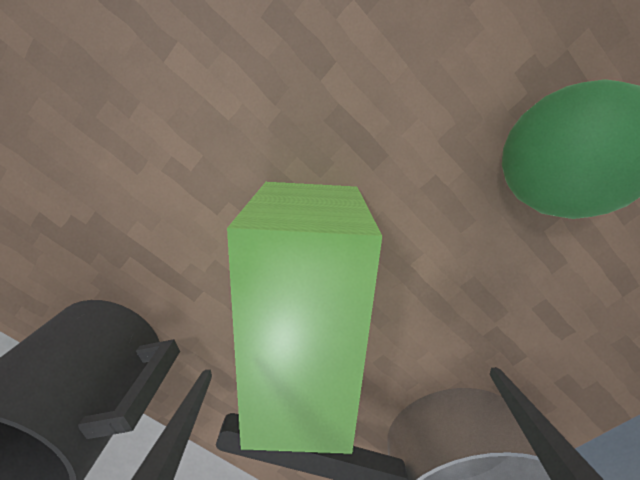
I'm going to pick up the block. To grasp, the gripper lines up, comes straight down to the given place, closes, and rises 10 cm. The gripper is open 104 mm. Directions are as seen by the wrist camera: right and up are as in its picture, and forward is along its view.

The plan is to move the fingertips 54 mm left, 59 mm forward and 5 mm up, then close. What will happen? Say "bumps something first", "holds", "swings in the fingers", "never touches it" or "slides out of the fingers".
bumps something first
